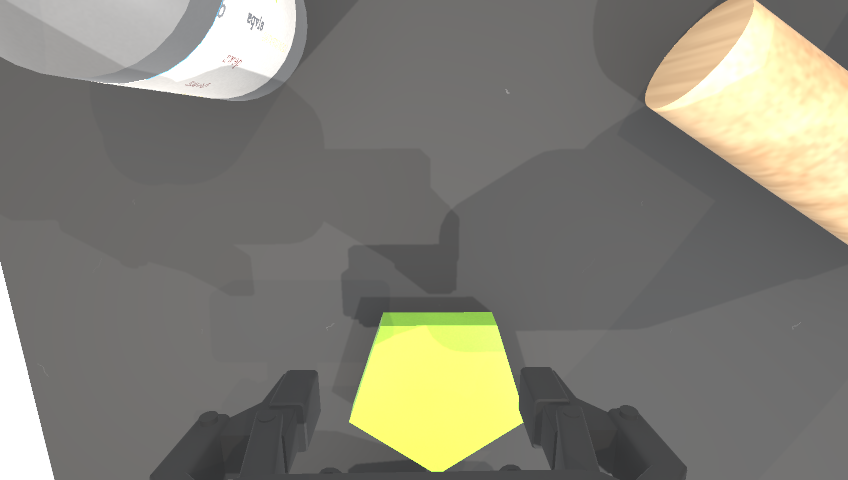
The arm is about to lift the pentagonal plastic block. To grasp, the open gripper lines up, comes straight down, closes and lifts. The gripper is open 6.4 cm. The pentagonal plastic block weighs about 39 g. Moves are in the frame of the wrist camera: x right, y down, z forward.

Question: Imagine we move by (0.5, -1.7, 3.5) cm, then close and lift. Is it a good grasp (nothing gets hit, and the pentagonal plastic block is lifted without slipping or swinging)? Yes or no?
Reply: Yes
